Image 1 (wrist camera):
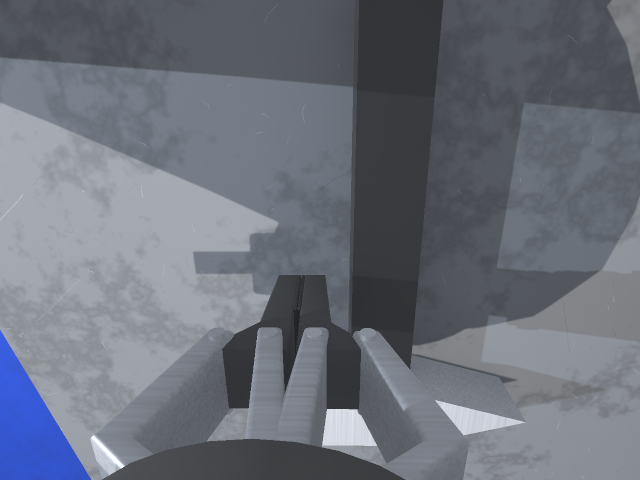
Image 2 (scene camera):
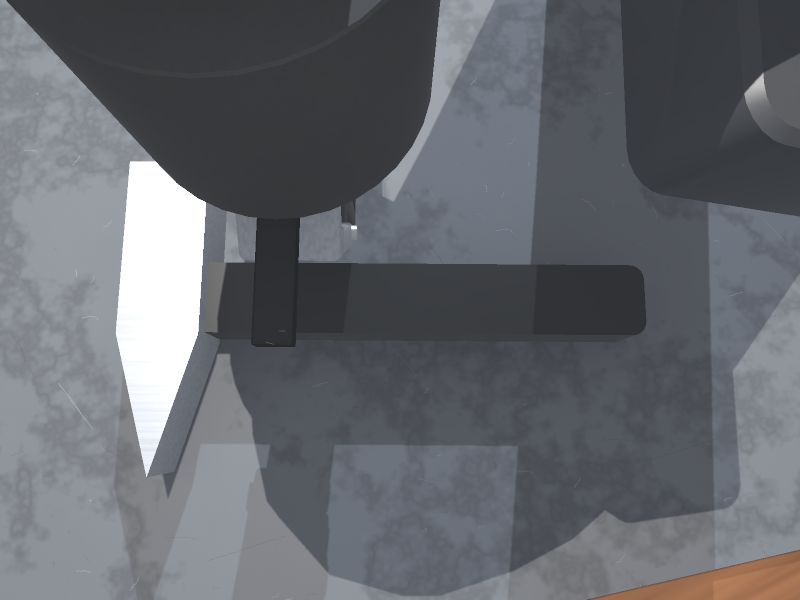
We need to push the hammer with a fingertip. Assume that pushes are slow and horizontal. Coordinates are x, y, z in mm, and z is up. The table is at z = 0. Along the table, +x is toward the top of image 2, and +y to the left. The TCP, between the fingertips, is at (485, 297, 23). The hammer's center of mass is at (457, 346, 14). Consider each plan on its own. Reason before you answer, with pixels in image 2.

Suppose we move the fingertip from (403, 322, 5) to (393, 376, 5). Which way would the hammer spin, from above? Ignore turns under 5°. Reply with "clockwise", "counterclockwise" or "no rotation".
Center of mass: (195, 291)
Path: (261, 436) to (113, 466)
Looking along the push, its line passes 57 mm left of the center of mass.
Pushing on the left turns it clockwise.
Answer: clockwise

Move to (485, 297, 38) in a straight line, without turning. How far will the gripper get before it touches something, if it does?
Path of the gripper's tip: (327, 209) to (322, 195)
Height above the table: 23 mm to 38 mm
Nothing is in the way.
Answer: All the way

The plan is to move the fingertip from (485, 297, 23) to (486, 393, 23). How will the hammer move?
Center of mass: (195, 291)
Path: (327, 209) to (65, 207)
Looking along the push, its line passes 29 mm right of the center of mass.
Pushing on the right turns it counterclockwise.
Answer: It slides, and turns counterclockwise by about 55° (seen from above).

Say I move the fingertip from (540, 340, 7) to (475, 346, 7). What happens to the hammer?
Center of mass: (195, 291)
Path: (229, 91) to (205, 248)
Looking along the push, its line passes 1 mm right of the center of mass.
That leaves almost no lever to turn it.
Answer: It slides along with almost no turn.

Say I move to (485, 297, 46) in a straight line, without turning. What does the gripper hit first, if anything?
Path of the gripper's tip: (327, 209) to (319, 188)
Height above the table: 23 mm to 46 mm
Nothing is in the way.
Answer: Nothing
